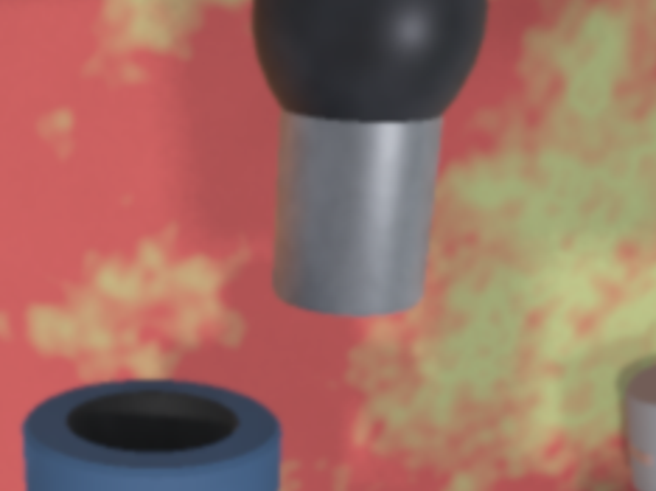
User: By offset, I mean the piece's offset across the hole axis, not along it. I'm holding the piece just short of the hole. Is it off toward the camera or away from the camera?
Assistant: It's off away from the camera.
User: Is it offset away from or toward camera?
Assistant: Away
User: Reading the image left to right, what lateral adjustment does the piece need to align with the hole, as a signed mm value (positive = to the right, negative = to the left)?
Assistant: -12 mm
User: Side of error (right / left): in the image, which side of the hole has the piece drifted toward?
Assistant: Right
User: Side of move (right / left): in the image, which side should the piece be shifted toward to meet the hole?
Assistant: Left
